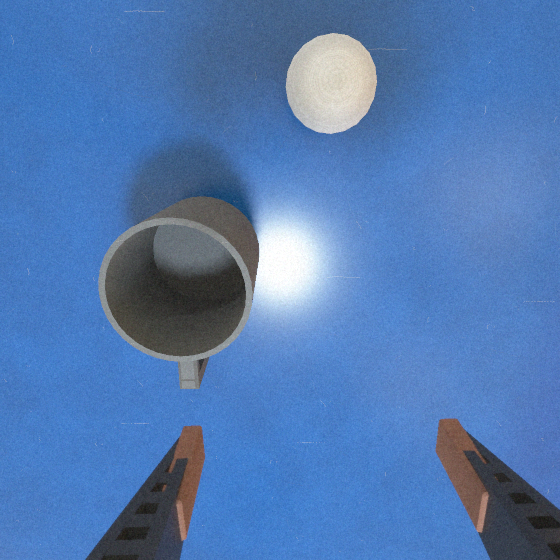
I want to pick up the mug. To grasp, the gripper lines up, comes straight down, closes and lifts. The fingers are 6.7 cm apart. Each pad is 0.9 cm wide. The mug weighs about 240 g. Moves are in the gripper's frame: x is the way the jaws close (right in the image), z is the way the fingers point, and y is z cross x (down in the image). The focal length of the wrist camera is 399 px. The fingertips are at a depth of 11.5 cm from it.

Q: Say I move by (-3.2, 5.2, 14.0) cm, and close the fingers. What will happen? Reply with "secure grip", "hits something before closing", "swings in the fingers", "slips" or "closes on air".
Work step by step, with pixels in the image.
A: Open fingertips: (199, 358) and (300, 355)
Their height above the table: 6.0 cm
Way in: a finger hits the mug at (193, 380).
Answer: hits something before closing

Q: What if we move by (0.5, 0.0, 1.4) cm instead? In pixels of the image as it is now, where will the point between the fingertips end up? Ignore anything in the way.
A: (330, 408)

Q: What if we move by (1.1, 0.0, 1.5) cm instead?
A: (347, 405)
